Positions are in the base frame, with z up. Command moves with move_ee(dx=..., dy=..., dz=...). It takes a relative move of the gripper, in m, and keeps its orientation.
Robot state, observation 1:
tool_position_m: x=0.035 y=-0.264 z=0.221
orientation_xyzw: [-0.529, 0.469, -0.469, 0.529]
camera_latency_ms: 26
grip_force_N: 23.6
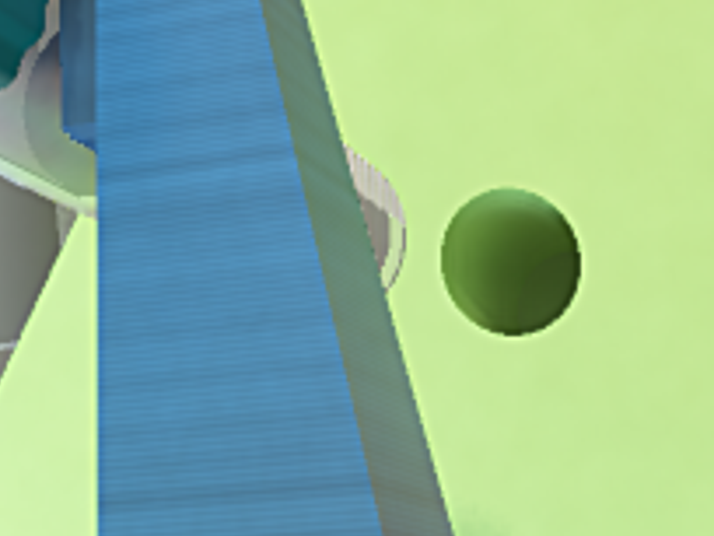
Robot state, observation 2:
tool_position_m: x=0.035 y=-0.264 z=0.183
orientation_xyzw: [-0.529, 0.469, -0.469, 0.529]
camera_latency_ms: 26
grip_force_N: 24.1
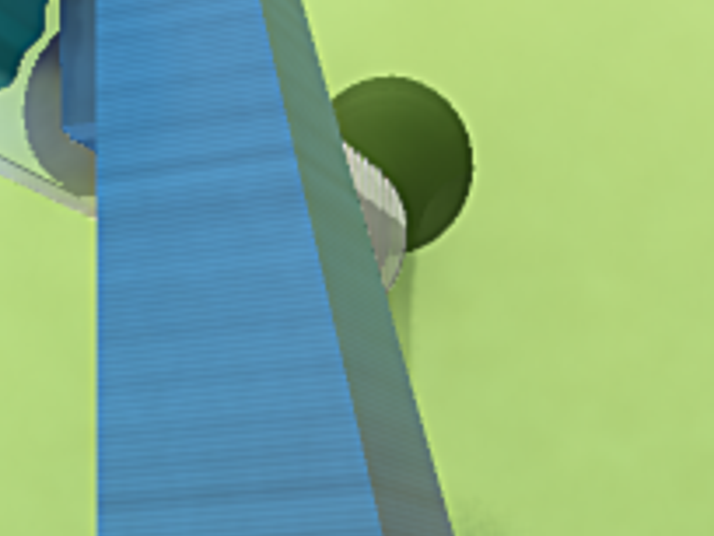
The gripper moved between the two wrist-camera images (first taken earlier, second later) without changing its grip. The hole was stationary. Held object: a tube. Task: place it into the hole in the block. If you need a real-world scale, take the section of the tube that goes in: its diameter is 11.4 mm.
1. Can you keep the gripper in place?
move_ee(dx=0.000, dy=0.000, dz=0.000)
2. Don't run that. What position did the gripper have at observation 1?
x=0.035 y=-0.264 z=0.221
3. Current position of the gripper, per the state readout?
x=0.035 y=-0.264 z=0.183
